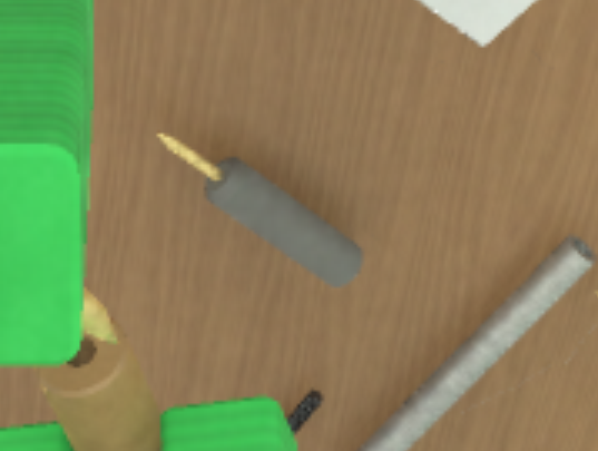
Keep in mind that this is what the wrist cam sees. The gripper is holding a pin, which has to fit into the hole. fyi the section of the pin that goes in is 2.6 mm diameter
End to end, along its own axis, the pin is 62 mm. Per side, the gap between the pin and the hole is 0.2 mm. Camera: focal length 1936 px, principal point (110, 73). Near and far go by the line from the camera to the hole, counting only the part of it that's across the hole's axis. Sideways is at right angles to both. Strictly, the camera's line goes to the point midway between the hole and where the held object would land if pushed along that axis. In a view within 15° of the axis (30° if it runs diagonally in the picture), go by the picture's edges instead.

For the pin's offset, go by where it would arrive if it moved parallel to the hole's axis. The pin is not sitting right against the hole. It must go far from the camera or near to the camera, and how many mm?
Far from the camera, by 3.8 mm.
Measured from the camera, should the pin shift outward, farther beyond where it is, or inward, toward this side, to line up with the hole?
Outward
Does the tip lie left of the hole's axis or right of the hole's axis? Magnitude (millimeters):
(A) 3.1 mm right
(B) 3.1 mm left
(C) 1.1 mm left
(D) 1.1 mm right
A
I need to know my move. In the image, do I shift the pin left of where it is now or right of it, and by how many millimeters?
Left of it, 3.1 mm
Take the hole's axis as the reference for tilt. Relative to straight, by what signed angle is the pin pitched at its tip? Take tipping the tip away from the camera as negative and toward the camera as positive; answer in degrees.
+7°
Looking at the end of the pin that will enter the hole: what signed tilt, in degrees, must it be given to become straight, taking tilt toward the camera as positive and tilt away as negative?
-7°
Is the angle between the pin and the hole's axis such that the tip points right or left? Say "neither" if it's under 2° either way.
Right
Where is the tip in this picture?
(115, 342)
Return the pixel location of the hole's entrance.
(79, 351)
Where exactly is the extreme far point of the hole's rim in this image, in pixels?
(73, 338)
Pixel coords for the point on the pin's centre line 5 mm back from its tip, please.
(85, 311)
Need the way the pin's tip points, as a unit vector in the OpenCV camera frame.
[0.49, 0.59, 0.64]
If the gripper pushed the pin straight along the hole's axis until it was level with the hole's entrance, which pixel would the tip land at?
(127, 369)
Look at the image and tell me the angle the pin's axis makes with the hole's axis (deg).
15°
